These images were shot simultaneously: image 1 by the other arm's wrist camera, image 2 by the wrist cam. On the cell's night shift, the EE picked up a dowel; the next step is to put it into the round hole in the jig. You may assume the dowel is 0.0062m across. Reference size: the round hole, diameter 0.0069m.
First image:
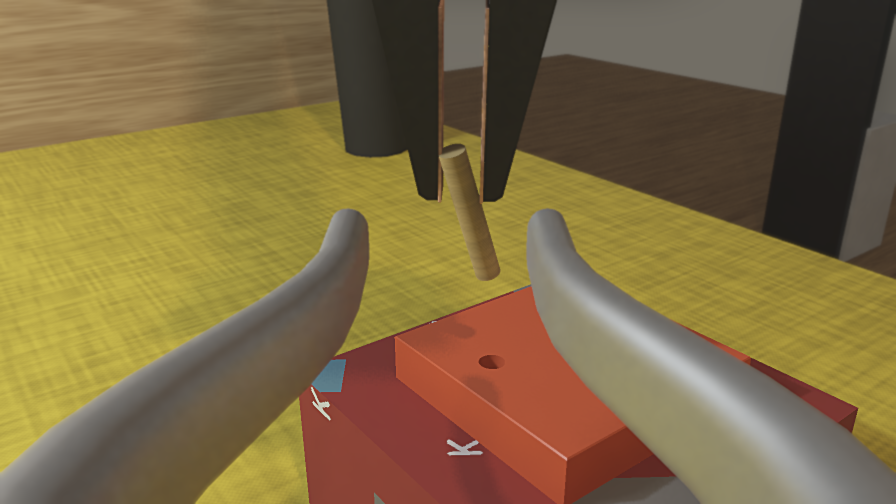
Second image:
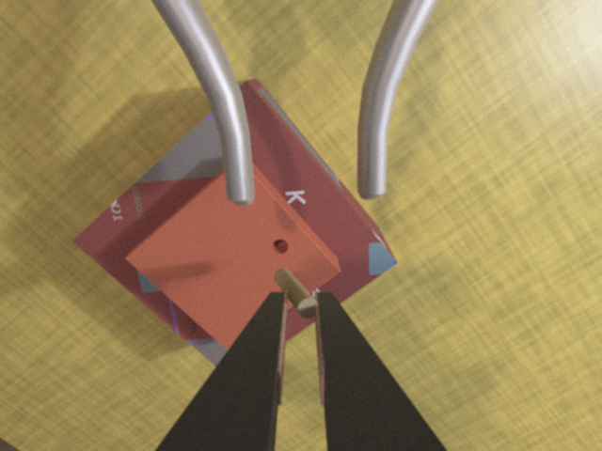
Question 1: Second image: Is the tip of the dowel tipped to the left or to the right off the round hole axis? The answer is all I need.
left

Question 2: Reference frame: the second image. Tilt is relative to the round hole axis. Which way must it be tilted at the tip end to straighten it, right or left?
right

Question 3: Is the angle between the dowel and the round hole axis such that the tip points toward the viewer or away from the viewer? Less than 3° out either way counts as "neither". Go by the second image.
away

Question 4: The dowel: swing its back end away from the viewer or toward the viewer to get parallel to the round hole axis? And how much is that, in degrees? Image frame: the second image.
away, 13°
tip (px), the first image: (488, 272)
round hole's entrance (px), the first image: (491, 361)
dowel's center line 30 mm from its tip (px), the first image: (456, 167)
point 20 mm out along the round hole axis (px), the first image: (493, 291)
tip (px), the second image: (282, 276)
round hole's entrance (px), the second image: (280, 246)
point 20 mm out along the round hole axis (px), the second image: (278, 268)
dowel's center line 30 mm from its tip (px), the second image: (304, 303)
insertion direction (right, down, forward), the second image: [-0.02, -0.36, 0.93]
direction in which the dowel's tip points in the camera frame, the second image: [-0.26, -0.15, 0.95]
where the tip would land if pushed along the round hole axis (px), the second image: (283, 248)
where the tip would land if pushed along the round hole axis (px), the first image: (486, 360)
